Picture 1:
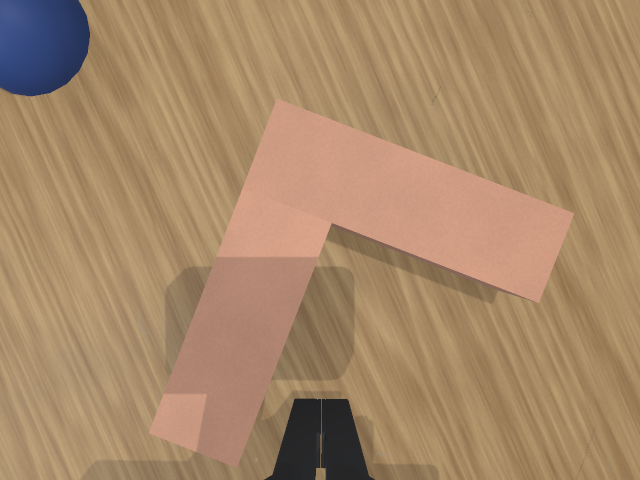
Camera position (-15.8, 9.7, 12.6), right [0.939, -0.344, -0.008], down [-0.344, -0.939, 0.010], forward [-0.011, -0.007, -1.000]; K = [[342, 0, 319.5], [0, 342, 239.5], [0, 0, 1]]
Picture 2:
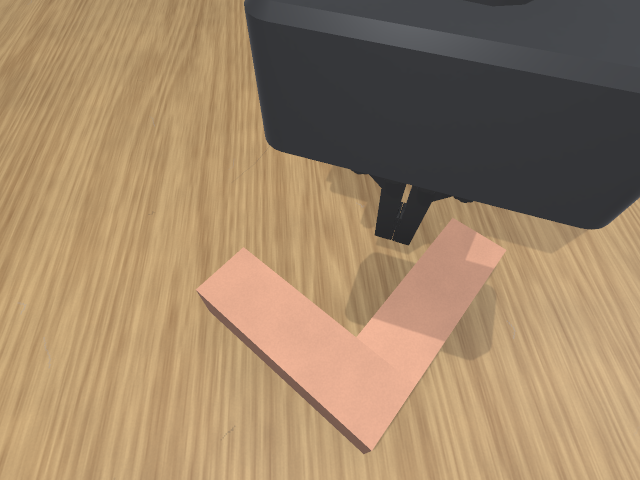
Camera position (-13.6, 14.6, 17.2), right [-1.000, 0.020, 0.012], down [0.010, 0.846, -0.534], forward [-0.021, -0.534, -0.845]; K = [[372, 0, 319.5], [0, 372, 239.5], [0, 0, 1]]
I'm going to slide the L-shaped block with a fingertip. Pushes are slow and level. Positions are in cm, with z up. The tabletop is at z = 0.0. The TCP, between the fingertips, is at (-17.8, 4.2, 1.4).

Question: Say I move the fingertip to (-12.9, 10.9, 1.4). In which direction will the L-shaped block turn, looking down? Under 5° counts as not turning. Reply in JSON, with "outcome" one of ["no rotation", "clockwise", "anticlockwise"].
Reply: {"outcome": "anticlockwise"}

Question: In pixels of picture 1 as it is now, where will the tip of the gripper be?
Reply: (392, 171)

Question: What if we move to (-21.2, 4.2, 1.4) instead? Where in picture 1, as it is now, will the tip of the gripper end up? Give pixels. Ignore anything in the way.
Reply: (224, 448)
